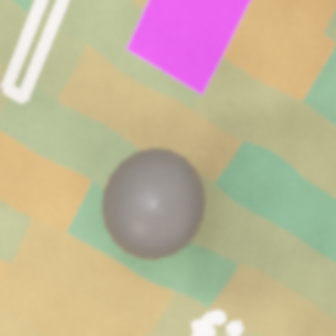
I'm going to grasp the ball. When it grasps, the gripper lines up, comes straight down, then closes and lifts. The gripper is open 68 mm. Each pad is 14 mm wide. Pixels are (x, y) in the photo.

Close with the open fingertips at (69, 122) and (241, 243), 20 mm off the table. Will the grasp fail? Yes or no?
No
